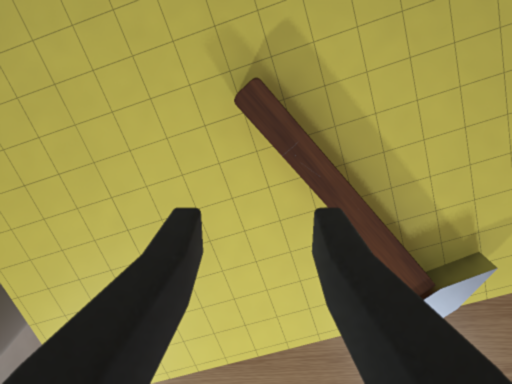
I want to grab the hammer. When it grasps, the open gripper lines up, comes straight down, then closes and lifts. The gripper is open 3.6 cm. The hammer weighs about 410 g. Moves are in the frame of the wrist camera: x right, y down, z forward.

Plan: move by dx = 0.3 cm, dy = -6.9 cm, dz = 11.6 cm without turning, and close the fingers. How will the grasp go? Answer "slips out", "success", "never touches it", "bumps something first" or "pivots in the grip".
never touches it

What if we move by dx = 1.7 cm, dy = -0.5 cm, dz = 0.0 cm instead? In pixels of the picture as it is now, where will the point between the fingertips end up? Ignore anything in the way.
(310, 217)

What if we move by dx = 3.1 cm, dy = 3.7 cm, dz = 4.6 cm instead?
(325, 302)

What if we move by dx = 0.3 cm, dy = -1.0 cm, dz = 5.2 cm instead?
(263, 198)

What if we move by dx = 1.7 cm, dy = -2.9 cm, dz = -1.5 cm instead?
(318, 138)

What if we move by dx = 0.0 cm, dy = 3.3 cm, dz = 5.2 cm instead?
(257, 291)

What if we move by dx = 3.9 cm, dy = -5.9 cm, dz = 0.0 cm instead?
(376, 52)

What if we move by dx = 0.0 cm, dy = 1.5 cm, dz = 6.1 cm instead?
(257, 249)
